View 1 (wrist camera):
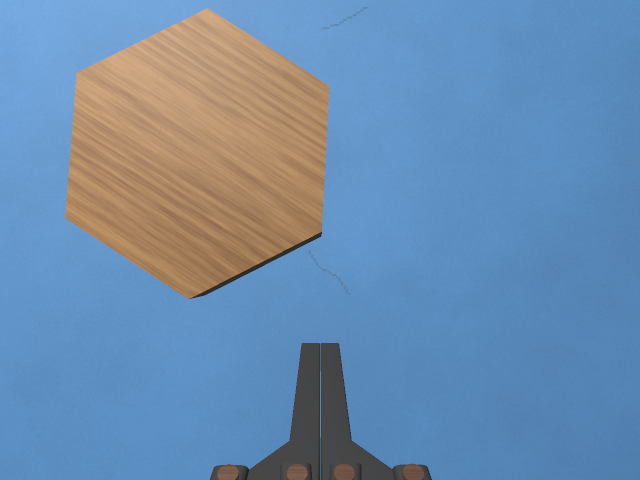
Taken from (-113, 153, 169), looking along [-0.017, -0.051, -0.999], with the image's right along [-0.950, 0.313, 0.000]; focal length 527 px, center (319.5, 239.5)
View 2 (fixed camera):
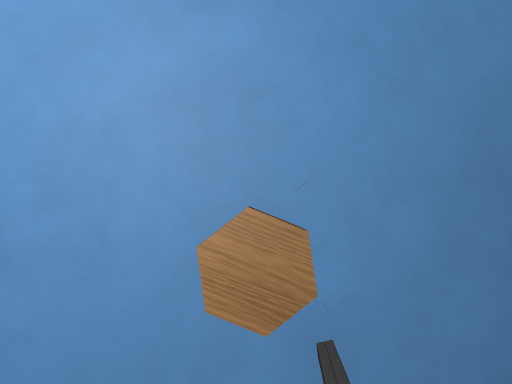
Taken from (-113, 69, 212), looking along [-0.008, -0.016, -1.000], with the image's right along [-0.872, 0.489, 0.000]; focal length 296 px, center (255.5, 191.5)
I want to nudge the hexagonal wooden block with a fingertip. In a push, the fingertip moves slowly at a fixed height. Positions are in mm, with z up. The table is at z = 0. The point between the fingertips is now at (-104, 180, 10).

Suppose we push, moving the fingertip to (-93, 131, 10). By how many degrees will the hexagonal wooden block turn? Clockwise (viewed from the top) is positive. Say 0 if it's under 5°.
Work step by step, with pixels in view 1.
The push goes from (320, 364) to (236, 218).
In view 1, it goes mostly up.
The center of mass is at (206, 159).
The push's line passes through the center of mass.
Pushing up, through the center of mass, slides it with almost no turn.
Answer: 0
